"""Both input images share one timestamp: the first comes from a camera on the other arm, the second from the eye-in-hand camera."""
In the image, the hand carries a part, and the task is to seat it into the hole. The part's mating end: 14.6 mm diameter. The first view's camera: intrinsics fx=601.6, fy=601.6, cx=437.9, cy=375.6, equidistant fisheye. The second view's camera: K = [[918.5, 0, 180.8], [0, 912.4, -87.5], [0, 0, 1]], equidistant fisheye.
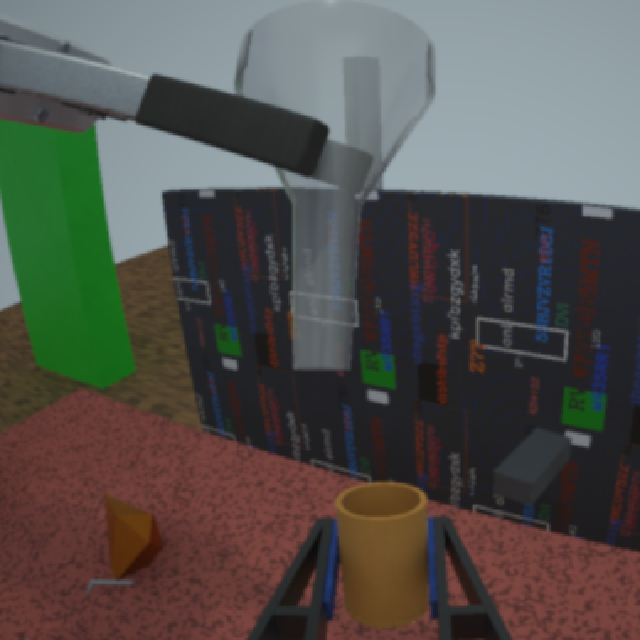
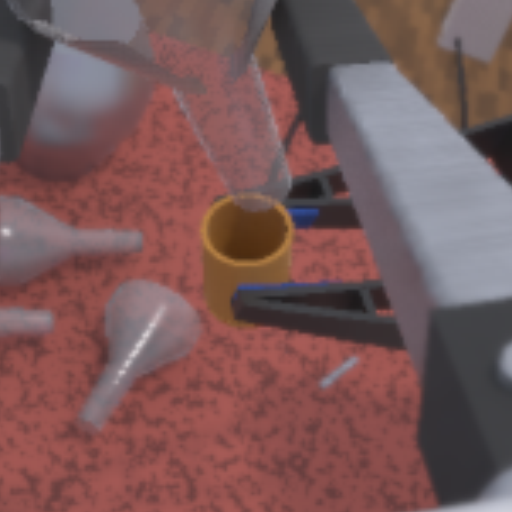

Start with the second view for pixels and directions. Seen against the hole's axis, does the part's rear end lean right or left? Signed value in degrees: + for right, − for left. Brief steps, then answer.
Tip at (260, 185)
30 mm back along its center line: (216, 80)
If it were straight, that would be at (263, 72)
The difference has a component of 47.0 px left
At about 6.17 px/mm, that's 47.0 / 6.17 = 7.6 mm
Its rear end leans asin(7.6 / 30) = 15° that way, so its tip points right
Answer: -15

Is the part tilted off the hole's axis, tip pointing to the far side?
yes

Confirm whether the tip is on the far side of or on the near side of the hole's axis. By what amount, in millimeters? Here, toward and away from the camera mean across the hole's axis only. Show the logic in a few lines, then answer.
The second view: tip at (260, 185), hole at (247, 228)
The first view: tip at (321, 369), hole at (381, 499)
Let g be the gap along the axis, d the offset away from the second view's camera, and s the offset to the right in the second view
s ≈ 2.6 mm
In the second view it looks 8.2 mm out along the axis: 0.58 g + 0.82 d - 0.01 s = 8.2
In the first view it looks 27.1 mm out along the axis: 0.91 g - 0.13 d - 0.39 s = 27.1
Solving: g = 29.4 mm, d = -10.7 mm
Answer: 10.7 mm to the near side

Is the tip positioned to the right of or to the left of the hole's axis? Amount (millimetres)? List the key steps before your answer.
Tip at (260, 185), hole at (247, 228)
Gap along the axis ≈ 29.3 mm
Pushed straight in, it lands at (258, 270)
Its miss has a component of 12.1 px right
Scale that way ≈ 4.72 px/mm
Offset = 12.1 / 4.72 = 2.6 mm
Answer: 2.6 mm right

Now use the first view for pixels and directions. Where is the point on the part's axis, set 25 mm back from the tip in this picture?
(325, 250)

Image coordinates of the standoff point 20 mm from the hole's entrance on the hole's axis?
(377, 412)

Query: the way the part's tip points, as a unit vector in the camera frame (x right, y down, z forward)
[-0.01, 1.00, -0.04]

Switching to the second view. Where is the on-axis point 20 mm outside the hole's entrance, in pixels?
(247, 172)

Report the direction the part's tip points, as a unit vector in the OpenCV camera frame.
[0.30, 0.78, 0.56]

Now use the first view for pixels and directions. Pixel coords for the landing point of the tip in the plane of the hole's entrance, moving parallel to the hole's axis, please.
(330, 500)

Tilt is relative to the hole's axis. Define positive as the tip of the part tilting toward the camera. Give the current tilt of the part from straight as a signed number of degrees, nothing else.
14

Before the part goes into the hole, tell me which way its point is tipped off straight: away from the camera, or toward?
Toward
